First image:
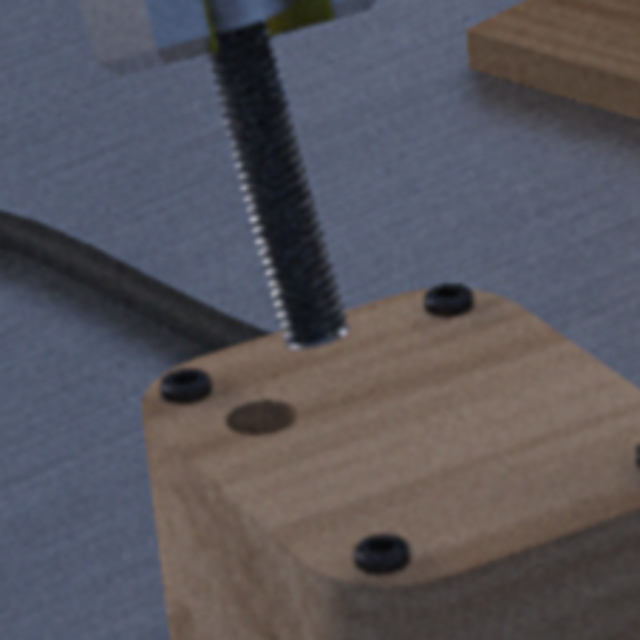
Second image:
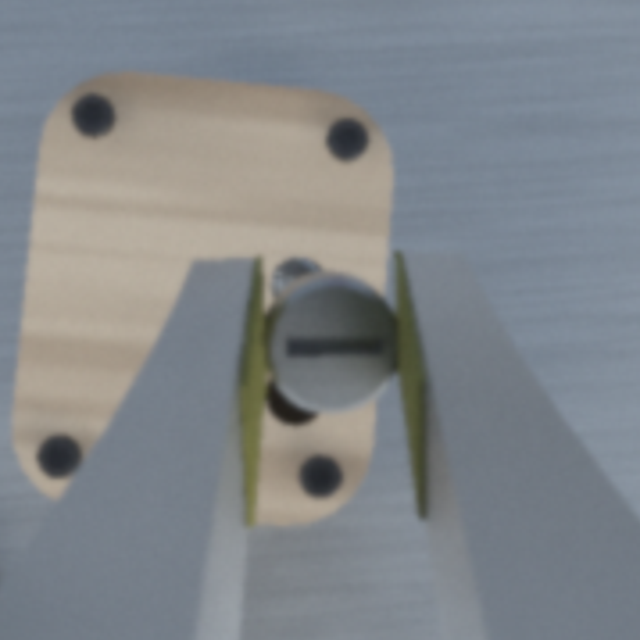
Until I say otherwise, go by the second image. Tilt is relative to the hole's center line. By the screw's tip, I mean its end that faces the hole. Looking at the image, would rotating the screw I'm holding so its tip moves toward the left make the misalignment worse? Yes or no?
Yes
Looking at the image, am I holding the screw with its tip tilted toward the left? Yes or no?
Yes
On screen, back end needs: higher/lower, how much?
Higher, 15°
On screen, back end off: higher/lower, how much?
Lower, 15°
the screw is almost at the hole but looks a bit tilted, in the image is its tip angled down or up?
its tip is angled up.
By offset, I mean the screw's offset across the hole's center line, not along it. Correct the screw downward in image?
Yes
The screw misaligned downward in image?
No
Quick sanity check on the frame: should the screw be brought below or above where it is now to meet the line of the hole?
Below
